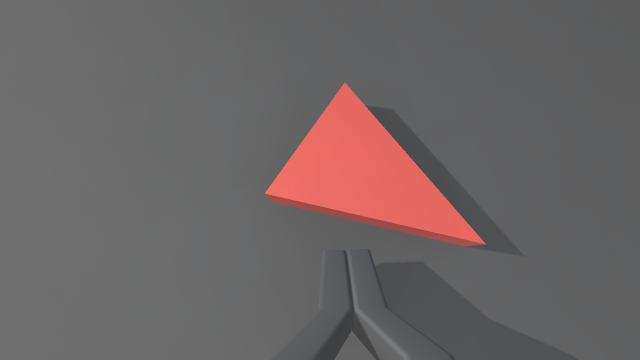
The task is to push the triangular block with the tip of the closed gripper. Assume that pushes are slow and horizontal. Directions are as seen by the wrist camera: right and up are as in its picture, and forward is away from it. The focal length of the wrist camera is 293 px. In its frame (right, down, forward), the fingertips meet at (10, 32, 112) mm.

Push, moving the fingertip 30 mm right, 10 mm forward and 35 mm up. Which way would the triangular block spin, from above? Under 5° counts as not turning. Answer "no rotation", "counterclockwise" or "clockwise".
counterclockwise

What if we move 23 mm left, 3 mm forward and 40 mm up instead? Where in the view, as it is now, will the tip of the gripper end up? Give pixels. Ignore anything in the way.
(286, 159)
